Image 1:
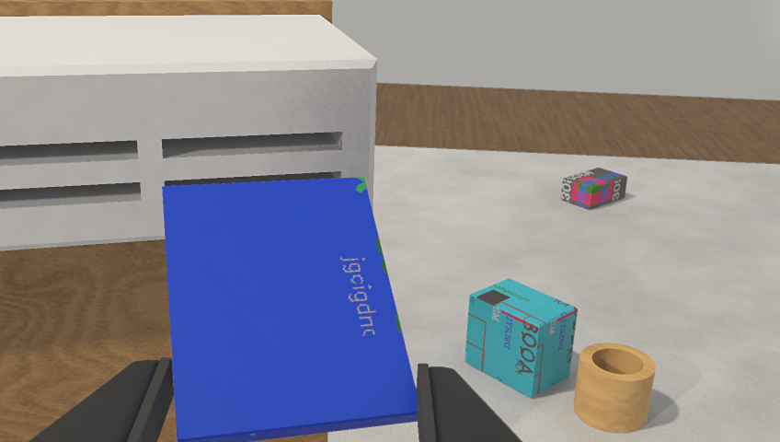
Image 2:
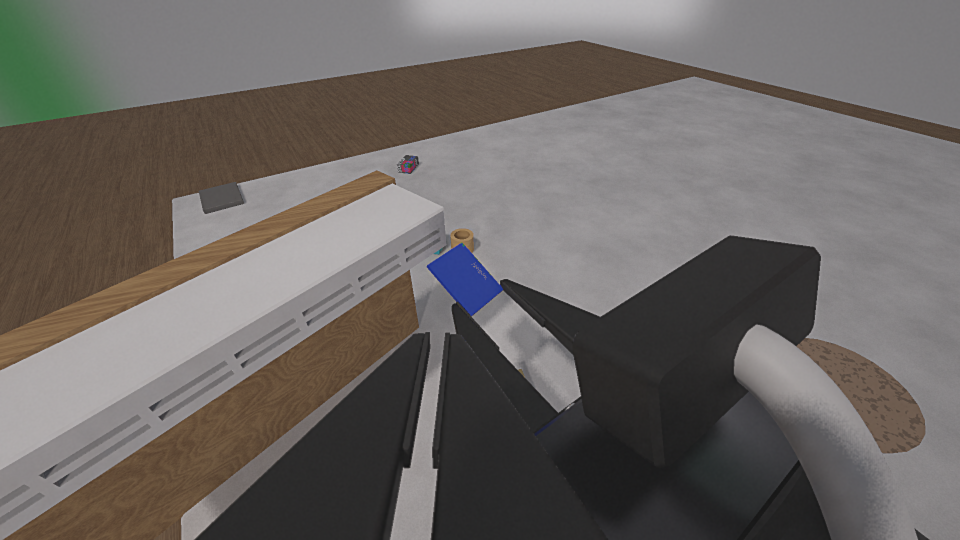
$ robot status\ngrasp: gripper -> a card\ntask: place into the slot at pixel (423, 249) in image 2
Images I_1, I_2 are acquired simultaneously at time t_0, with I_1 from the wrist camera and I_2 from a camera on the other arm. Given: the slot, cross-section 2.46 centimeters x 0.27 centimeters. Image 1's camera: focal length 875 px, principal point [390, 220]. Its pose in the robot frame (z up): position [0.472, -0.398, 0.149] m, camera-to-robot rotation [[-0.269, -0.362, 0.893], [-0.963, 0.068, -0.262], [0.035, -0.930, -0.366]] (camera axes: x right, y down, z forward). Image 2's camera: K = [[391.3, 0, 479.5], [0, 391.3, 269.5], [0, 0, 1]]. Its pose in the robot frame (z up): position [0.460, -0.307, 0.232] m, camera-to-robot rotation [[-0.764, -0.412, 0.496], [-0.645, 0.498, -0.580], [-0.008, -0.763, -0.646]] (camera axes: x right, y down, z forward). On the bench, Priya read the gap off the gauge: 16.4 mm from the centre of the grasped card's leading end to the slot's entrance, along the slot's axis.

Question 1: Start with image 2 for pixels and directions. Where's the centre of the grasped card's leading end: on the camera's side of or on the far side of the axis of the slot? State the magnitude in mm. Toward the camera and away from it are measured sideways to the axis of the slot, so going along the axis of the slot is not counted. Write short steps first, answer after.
Image 2: leading end at [444, 254], slot at [423, 249]
Image 1: leading end at [265, 186], slot at [255, 185]
Let g be the gap along the axis, d the offset away from image 2's camera, and s the offset downward in image 2
s ≈ -3.0 mm
In image 2 it looks 9.9 mm out along the axis: 0.78 g + 0.62 d + 0.01 s = 9.9
In image 1 it looks 0.5 mm out along the axis: 0.35 g + 0.87 d + 0.34 s = 0.5
Solving: g = 16.7 mm, d = -5.0 mm
Final answer: 5.0 mm to the camera's side

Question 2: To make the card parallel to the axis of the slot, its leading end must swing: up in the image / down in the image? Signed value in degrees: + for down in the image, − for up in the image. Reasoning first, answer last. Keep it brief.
Leading end at [444, 254]
30 mm back along its center line: [484, 300]
If it were straight, that would be at [492, 279]
The difference has a component of 21.6 px down in the image
At about 2.14 px/mm, that's 21.6 / 2.14 = 10.1 mm
Its tail end leans asin(10.1 / 30) = 20° that way, so its leading end points up in the image
Final answer: 20

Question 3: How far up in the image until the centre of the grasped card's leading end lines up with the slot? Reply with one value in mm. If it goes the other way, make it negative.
-3.0

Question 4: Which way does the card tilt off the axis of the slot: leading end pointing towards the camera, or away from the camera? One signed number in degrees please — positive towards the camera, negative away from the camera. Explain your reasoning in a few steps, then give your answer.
If it were straight, the card would be seen about 55° from end-on
It's seen about 78° from end-on
Its tail end leans 78 - 55 = 23° away from the camera, so its leading end points towards the camera
Final answer: 23
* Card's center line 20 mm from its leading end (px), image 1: [287, 327]
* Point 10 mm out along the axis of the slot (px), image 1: [265, 210]
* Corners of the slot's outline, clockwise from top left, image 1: [164, 180], [341, 171], [341, 189], [165, 199]
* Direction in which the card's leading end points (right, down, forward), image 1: [-0.20, -0.78, 0.60]
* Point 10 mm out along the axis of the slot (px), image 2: [437, 256]
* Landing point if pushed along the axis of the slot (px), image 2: [421, 241]
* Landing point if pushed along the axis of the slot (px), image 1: [248, 146]

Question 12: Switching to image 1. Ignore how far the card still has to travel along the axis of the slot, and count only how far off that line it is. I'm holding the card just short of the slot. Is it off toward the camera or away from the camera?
It's off toward the camera.

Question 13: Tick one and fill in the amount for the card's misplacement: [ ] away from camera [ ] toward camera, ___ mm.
Toward camera, 5.5 mm
